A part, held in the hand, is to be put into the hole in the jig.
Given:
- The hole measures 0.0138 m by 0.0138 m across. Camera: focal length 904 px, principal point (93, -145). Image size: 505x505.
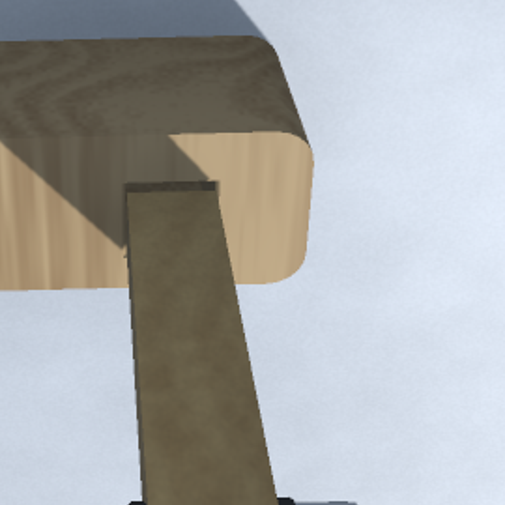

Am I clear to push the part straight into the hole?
Yes. It's lined up and straight, so push it straight in.

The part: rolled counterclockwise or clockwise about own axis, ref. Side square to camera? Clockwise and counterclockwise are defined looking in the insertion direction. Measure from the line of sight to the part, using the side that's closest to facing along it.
clockwise

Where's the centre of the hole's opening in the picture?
(170, 219)

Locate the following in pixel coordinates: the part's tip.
(171, 226)

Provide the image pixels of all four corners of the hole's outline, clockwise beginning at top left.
(125, 185), (216, 183), (213, 252), (126, 255)

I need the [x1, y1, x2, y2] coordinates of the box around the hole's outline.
[125, 183, 216, 255]

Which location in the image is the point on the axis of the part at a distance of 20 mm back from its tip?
(185, 339)

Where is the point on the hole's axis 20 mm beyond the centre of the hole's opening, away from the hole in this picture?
(184, 330)

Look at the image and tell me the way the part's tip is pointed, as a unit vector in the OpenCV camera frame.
[-0.01, -0.37, 0.93]

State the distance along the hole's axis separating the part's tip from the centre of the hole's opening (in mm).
1

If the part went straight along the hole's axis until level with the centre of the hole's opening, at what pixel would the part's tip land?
(170, 219)

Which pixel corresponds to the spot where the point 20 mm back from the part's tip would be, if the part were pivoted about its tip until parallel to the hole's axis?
(185, 339)

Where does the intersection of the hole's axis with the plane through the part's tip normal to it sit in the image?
(171, 226)
